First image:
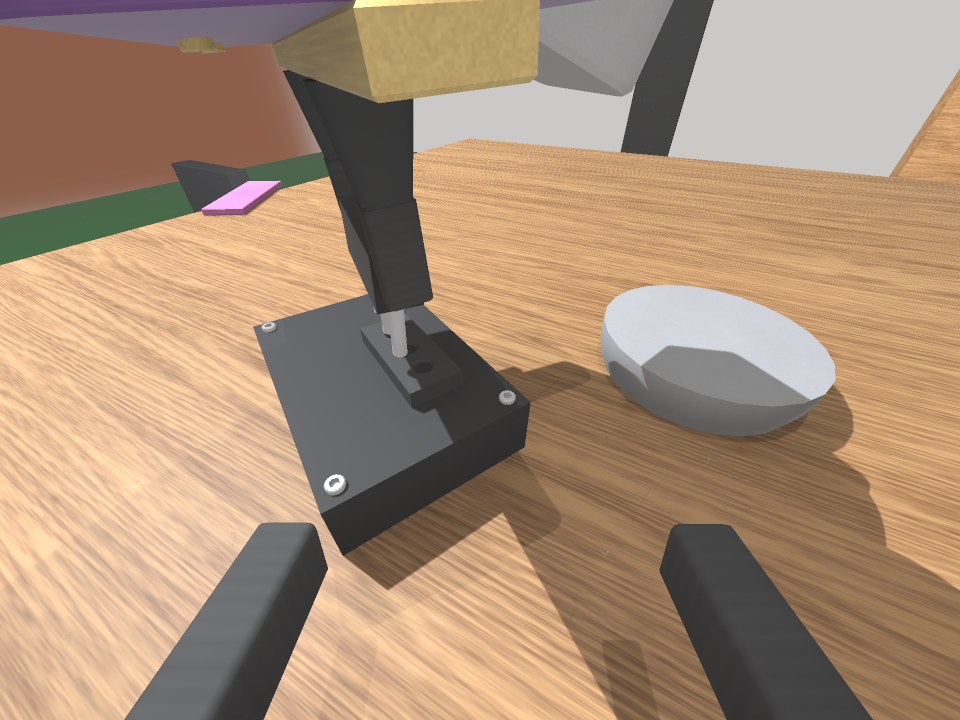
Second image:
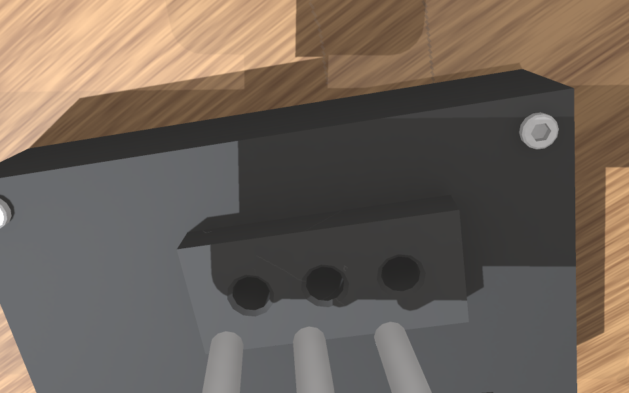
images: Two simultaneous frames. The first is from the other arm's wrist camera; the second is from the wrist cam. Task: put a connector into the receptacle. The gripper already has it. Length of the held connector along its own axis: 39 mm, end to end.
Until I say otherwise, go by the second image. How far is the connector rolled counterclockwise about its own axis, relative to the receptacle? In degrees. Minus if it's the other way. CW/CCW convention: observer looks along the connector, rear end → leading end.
-9
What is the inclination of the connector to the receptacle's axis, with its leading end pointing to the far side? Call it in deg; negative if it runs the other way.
+2
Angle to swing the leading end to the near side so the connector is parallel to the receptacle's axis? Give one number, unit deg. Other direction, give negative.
+2
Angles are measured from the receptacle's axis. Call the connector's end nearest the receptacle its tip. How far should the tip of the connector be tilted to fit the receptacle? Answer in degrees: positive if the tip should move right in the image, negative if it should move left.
+6°
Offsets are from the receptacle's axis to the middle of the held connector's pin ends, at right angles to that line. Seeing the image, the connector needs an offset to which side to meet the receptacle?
The right
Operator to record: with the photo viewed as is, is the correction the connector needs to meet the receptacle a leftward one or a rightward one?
Rightward
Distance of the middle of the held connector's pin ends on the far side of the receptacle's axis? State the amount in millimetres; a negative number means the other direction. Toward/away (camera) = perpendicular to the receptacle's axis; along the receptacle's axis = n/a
+4.8
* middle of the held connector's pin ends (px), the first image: (389, 330)
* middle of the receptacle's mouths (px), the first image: (407, 348)
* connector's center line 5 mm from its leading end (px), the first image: (388, 318)
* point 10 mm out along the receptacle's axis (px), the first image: (404, 324)
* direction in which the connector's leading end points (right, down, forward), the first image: [-0.08, 0.71, 0.70]
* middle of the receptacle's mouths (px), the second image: (324, 286)
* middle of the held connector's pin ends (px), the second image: (309, 340)
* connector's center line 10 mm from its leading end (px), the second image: (314, 384)
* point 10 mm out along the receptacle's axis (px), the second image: (323, 321)
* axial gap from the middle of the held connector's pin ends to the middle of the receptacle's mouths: 7.9 mm
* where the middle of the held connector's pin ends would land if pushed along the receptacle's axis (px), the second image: (311, 312)
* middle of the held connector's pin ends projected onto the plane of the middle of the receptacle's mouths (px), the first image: (393, 348)
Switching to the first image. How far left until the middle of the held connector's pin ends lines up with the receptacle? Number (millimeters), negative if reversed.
-5.0
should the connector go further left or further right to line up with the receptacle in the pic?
further right
